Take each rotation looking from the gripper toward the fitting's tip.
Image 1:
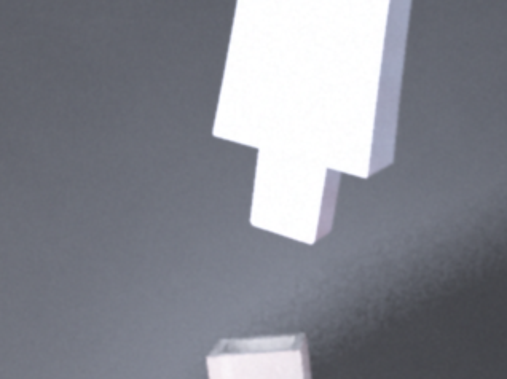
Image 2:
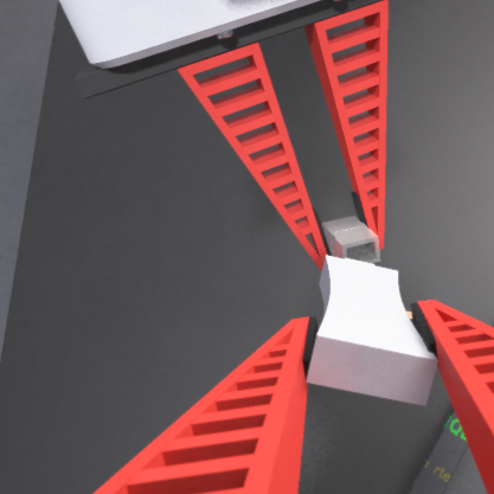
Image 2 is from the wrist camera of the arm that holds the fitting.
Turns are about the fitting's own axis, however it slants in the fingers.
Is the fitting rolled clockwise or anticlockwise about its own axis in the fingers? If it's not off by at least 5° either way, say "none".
clockwise
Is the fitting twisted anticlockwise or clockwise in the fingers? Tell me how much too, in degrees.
21° clockwise
